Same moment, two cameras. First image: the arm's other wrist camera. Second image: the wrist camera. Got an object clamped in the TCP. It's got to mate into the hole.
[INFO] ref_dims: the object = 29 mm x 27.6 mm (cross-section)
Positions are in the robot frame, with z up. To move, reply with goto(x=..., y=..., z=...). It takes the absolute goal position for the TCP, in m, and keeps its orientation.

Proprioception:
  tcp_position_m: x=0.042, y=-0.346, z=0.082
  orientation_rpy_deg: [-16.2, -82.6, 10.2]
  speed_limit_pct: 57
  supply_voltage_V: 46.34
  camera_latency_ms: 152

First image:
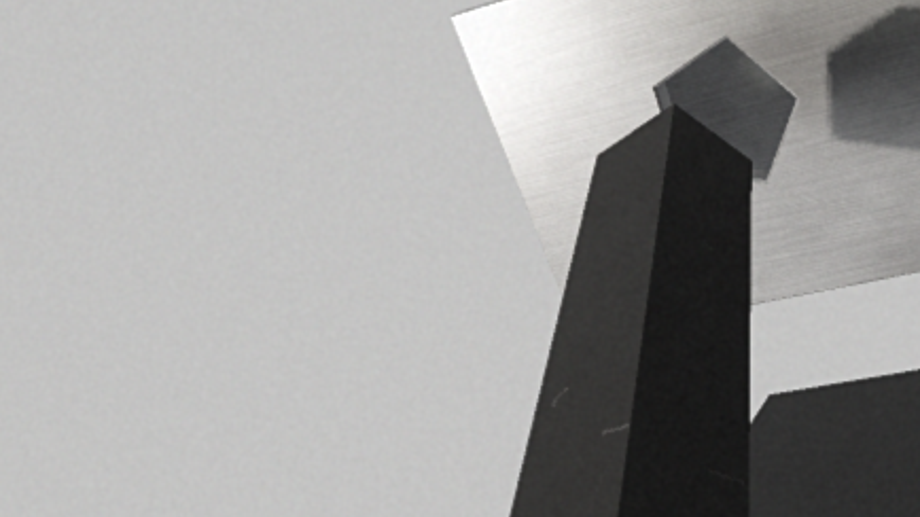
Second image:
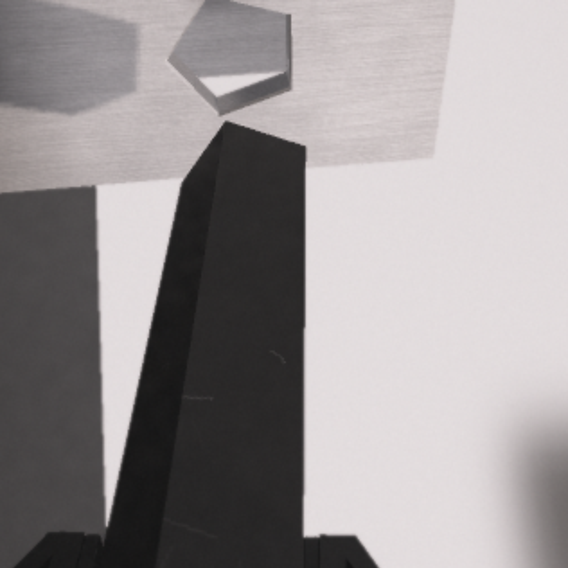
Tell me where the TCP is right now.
x=0.042, y=-0.346, z=0.082

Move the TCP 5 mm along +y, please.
goto(x=0.042, y=-0.341, z=0.082)
